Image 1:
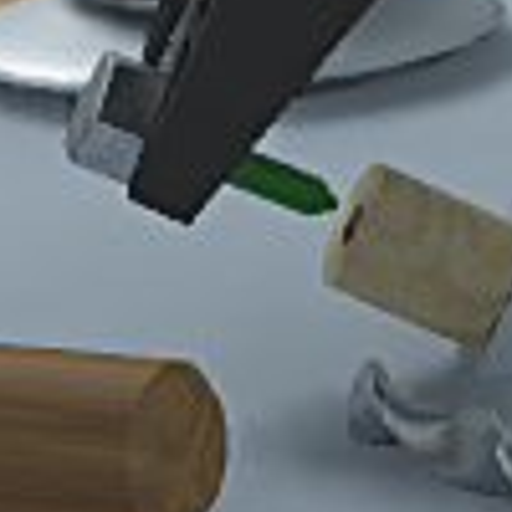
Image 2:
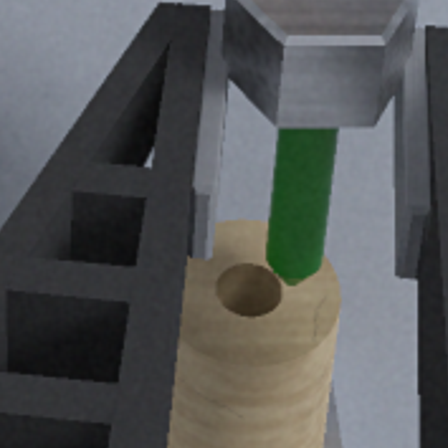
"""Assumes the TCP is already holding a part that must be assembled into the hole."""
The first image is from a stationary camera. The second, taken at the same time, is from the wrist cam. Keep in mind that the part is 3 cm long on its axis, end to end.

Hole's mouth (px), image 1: (352, 223)
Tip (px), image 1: (337, 206)
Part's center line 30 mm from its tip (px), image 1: (86, 104)
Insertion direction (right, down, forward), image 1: [0.91, 0.40, 0.08]
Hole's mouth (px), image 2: (249, 289)
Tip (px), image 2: (291, 281)
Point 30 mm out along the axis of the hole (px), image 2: (274, 5)
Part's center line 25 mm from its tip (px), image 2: (318, 38)
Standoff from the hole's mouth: 2 mm
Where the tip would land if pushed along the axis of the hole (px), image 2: (289, 294)
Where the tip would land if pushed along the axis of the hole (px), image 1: (350, 212)
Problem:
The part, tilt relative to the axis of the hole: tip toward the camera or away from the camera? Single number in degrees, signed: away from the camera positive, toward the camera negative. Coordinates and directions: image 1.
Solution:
-0.9
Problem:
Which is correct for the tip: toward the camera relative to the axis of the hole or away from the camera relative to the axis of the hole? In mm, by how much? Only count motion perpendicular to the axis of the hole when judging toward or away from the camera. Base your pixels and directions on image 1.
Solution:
Away, 3 mm
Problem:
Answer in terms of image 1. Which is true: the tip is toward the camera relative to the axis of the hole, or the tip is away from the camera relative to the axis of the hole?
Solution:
Away
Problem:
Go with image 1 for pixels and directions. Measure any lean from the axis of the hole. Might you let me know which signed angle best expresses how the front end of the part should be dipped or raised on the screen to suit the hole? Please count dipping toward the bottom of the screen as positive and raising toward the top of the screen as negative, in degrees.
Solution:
+1.7°
